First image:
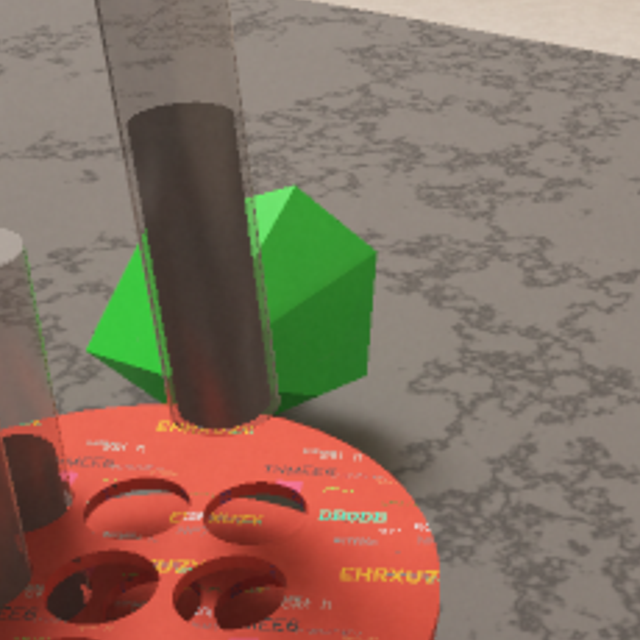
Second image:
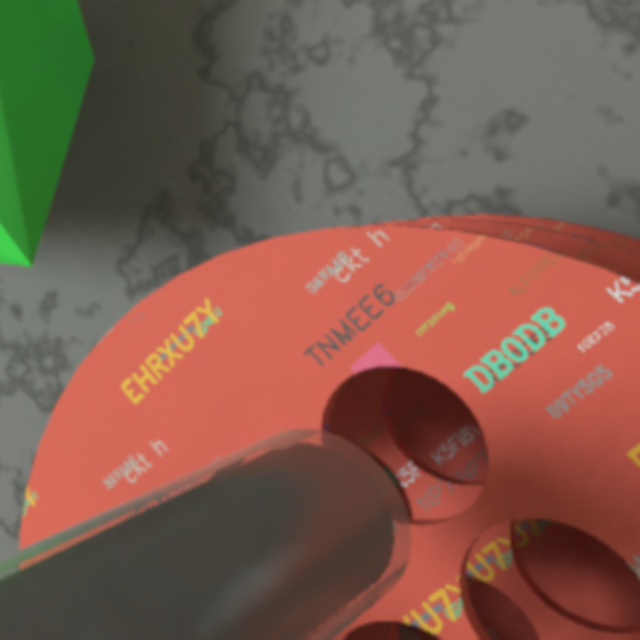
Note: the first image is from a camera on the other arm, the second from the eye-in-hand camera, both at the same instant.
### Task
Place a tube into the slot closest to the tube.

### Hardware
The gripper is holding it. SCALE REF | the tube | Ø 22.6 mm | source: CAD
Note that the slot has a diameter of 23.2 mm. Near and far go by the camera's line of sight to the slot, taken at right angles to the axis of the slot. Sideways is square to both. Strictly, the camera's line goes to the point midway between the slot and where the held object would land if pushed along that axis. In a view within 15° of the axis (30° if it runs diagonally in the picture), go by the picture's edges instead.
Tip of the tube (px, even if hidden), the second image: (321, 514)
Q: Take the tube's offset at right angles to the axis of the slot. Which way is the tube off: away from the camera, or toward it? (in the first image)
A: toward
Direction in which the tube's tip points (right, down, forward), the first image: [0.02, 0.85, 0.52]
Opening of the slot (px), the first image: (255, 512)
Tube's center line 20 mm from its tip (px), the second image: (252, 557)
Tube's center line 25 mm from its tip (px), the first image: (209, 303)
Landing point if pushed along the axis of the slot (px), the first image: (236, 517)
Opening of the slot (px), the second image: (400, 444)
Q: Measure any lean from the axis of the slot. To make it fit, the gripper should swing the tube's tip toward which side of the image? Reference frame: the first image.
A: Left
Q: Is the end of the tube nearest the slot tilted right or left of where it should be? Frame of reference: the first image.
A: right
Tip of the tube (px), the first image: (225, 409)
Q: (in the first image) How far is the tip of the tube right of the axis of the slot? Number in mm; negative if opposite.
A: -4.1
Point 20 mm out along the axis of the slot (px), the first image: (248, 437)
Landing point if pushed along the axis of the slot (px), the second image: (393, 471)
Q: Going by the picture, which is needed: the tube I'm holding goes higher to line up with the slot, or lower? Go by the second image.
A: higher
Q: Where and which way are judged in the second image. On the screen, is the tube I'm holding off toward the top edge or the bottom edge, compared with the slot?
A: bottom
